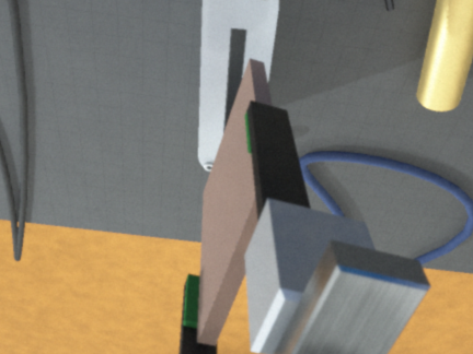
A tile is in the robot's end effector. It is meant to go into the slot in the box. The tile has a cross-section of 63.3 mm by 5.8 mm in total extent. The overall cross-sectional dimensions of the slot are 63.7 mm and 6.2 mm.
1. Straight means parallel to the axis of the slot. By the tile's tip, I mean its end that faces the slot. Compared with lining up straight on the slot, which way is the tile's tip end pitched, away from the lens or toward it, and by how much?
Away from the lens, 17°
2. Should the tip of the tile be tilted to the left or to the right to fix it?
The tip should be tilted to the right.
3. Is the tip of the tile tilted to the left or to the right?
The tip is tilted to the left.
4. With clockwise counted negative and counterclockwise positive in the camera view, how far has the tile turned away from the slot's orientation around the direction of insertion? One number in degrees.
-13°
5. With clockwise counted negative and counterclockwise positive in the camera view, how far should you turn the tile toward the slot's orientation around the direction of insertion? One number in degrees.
+13°
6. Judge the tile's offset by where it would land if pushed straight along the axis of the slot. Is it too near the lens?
No
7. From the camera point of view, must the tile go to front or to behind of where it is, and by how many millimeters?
To front, 6.3 mm
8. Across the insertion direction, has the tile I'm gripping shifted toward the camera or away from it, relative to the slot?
It has shifted away from the camera.
